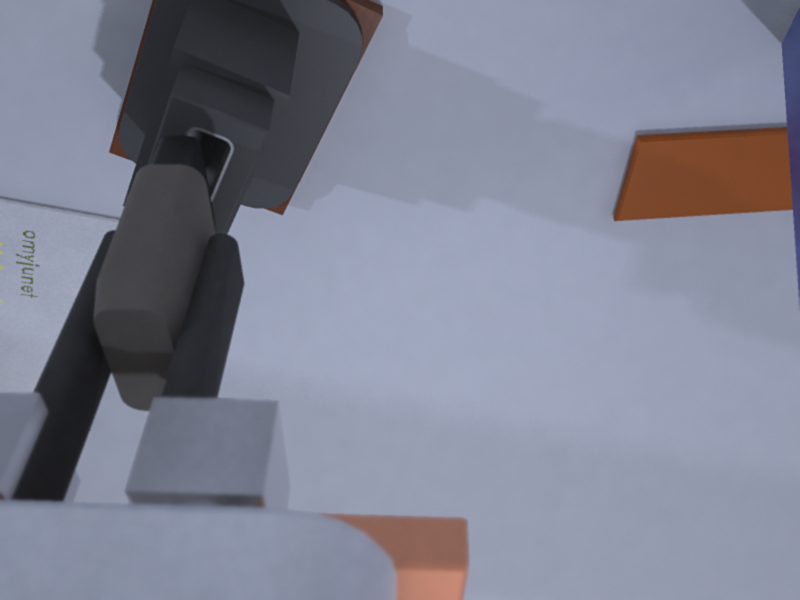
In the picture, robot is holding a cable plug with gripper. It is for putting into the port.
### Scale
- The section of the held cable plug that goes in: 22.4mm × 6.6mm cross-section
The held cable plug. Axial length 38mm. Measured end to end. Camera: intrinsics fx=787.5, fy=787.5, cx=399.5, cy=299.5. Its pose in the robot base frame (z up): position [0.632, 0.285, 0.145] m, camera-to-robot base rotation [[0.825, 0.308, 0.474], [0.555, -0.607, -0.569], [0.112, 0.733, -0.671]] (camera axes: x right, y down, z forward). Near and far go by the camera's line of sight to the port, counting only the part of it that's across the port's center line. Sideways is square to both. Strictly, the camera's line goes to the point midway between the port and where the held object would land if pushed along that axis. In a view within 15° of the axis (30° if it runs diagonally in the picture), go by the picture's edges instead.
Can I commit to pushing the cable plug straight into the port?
No. Twist the cable plug 25 degrees clockwise, as seen from its rear end. Then guide it straight in.

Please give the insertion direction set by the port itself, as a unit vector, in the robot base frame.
[0.10, 0.01, -0.99]

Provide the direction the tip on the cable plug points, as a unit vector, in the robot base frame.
[0.10, 0.01, -0.99]

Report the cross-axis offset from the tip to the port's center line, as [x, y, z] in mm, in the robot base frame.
[0.0, 0.0, 0.0]

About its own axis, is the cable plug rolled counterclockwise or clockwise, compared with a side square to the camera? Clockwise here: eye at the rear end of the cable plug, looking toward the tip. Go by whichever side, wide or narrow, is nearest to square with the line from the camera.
counterclockwise
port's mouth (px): (192, 186)
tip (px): (190, 191)
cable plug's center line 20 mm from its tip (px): (168, 271)
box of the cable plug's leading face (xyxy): [158, 135, 219, 242]
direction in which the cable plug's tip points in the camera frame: [-0.02, -0.70, 0.71]
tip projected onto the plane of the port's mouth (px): (192, 186)
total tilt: 0 degrees
